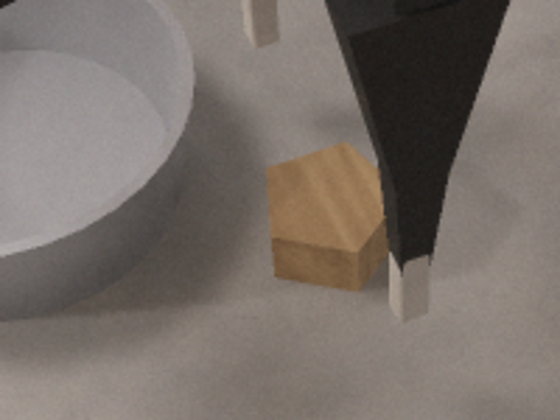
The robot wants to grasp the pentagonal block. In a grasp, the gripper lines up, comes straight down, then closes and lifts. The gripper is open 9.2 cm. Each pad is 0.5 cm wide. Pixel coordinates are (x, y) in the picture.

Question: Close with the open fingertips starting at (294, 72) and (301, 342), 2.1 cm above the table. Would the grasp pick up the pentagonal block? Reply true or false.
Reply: false
